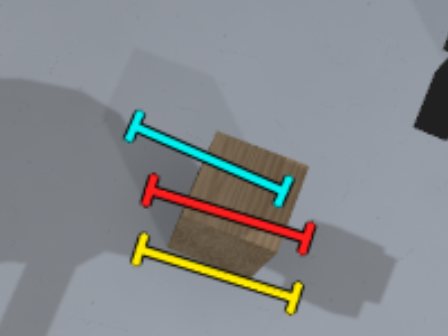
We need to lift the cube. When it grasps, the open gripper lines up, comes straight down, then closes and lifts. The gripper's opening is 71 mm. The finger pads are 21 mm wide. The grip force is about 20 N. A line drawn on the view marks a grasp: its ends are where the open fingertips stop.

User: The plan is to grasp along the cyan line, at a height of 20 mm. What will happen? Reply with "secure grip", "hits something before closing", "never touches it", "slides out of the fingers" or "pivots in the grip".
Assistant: hits something before closing
